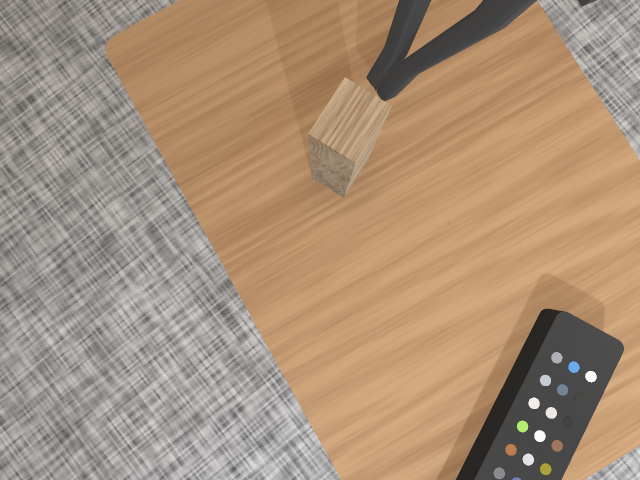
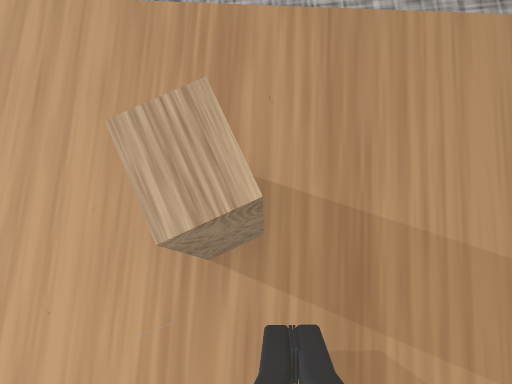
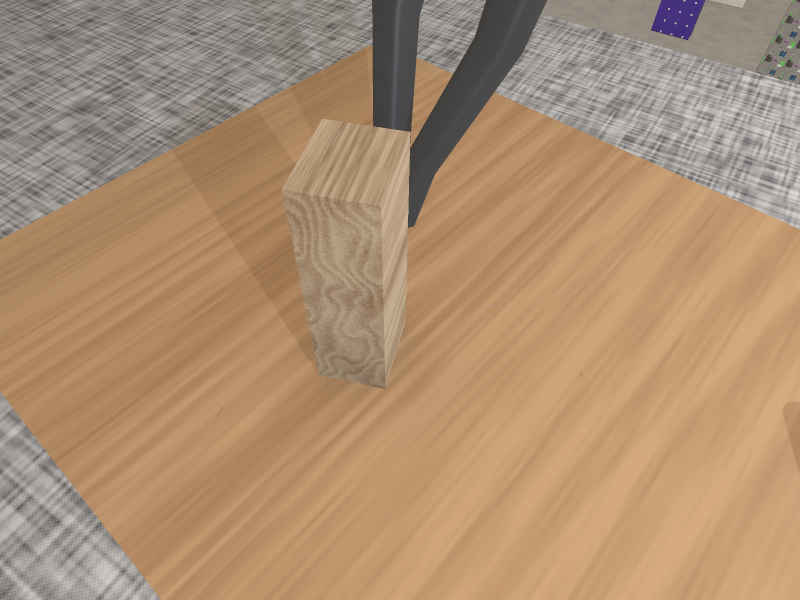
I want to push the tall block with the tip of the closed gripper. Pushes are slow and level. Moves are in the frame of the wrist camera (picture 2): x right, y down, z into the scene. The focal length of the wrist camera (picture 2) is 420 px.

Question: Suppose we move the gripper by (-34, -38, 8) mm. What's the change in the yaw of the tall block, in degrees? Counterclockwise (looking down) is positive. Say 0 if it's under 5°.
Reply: -28

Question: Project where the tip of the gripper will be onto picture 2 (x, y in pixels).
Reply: (206, 239)
